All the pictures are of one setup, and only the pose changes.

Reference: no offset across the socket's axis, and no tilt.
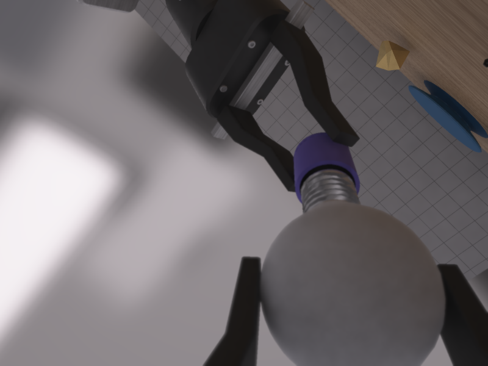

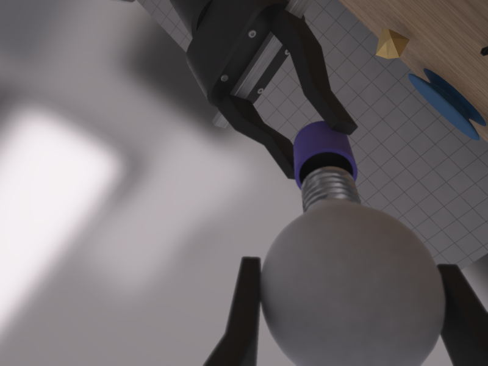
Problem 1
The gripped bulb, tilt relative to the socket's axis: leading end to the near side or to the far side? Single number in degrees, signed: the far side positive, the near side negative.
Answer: 0
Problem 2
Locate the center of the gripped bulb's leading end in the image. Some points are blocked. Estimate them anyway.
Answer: [328, 187]

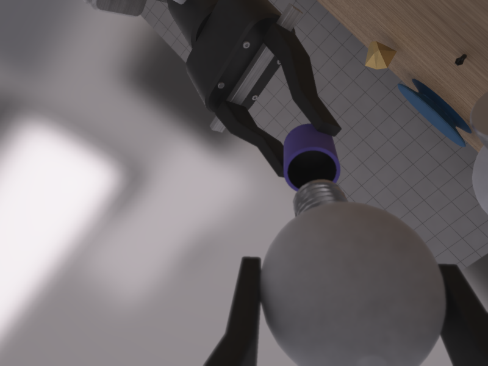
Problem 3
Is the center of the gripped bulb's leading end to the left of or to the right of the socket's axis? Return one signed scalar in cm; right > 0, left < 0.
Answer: 0.16
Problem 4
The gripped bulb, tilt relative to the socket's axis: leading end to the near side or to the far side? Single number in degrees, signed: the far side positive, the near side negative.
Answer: 6
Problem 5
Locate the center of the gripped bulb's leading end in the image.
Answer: [318, 201]

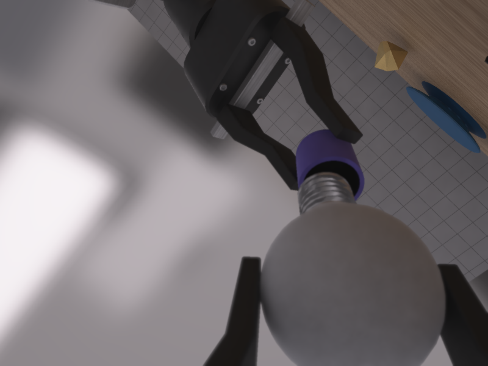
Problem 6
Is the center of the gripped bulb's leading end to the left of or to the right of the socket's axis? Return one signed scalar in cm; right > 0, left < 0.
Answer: -0.41
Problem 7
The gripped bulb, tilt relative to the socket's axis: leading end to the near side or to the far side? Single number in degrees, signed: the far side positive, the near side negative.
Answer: 1
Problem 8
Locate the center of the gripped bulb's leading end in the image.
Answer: [324, 193]

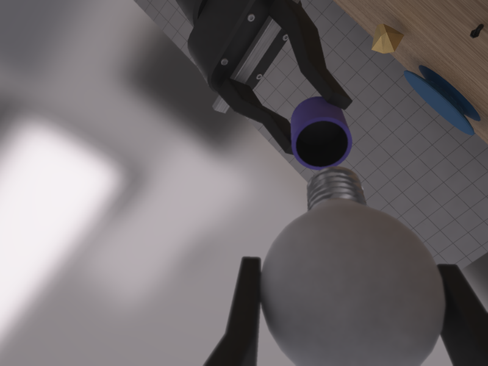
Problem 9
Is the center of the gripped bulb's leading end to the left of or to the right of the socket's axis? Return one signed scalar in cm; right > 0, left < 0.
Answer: 0.17
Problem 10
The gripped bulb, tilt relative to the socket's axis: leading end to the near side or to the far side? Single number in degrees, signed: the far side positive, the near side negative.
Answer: -2
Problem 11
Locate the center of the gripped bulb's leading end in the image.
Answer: [334, 187]

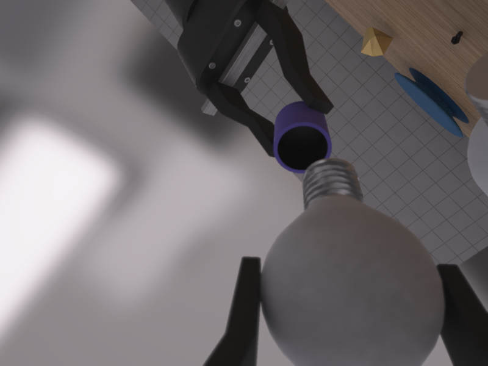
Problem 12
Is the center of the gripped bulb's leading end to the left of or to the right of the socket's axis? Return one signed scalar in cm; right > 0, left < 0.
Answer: 1.10
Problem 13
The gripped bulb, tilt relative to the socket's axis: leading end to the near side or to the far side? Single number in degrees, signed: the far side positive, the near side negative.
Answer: -8
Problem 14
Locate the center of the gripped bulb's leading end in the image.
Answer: [329, 178]
